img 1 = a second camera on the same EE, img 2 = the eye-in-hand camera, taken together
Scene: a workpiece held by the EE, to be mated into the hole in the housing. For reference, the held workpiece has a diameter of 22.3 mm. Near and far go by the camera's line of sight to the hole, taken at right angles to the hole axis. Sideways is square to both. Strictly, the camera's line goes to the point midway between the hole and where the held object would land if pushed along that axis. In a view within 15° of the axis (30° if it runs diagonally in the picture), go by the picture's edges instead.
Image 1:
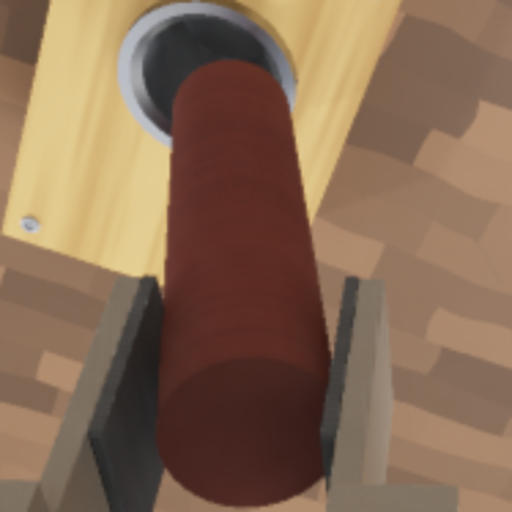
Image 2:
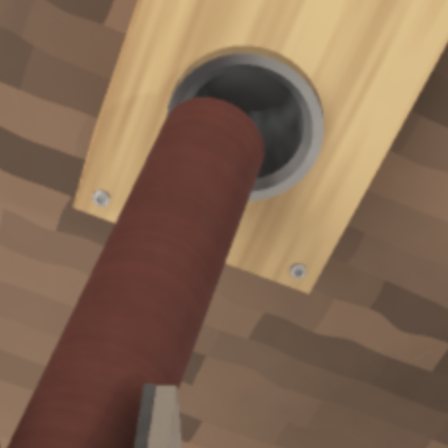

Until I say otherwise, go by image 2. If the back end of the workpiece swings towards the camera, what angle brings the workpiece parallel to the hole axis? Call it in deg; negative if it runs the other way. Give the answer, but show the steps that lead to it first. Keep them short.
If it were straight, the workpiece would be seen about 28° from end-on
It's seen about 38° from end-on
Its back end leans 38 - 28 = 10° farther from the camera, so its tip points closer to the camera
Answer: 10
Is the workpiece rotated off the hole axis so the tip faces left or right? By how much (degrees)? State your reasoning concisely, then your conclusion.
Tip at (213, 144)
50 mm back along its center line: (145, 304)
If it were straight, that would be at (198, 278)
The difference has a component of 53.0 px left
At about 5.57 px/mm, that's 53.0 / 5.57 = 9.5 mm
Its back end leans asin(9.5 / 50) = 11° that way, so its tip points right
Answer: 11° right
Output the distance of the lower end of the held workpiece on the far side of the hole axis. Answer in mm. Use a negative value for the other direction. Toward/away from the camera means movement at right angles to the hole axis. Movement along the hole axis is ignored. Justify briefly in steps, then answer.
Image 2: tip at (213, 144), hole at (244, 130)
Image 1: tip at (232, 116), hole at (206, 85)
Let g be the gap along the axis, d the offset away from image 2's camera, and s the offset to the right in image 2
s ≈ -6.6 mm
In image 2 it looks 3.2 mm out along the axis: 0.45 g + 0.89 d + 0.03 s = 3.2
In image 1 it looks 3.5 mm out along the axis: 0.51 g - 0.8 d + 0.3 s = 3.5
Solving: g = 9.3 mm, d = -0.9 mm
Answer: -0.9
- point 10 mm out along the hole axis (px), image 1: (196, 110)
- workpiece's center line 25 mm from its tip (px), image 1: (235, 167)
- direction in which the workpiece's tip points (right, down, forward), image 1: [-0.20, -0.52, 0.83]
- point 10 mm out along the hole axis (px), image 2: (243, 152)
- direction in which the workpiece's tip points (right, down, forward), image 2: [0.21, -0.76, 0.61]
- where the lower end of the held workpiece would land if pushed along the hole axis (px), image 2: (215, 123)
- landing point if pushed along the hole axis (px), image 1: (240, 92)
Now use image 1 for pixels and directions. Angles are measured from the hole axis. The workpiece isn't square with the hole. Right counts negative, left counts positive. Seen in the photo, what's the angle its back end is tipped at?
-7°
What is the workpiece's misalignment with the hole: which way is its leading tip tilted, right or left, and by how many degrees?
Left, 7 degrees
